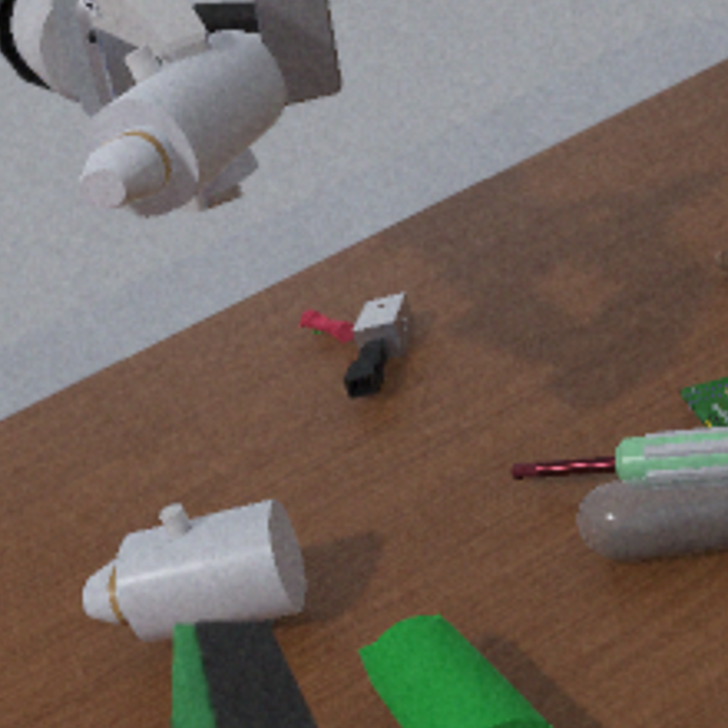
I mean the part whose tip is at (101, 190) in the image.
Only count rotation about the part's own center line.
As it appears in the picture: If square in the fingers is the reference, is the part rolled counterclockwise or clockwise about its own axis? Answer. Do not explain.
counterclockwise
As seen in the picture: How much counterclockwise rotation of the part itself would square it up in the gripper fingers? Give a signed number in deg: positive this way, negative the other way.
-19
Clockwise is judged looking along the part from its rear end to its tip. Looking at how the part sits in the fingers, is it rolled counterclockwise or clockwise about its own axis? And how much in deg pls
clockwise, 19°
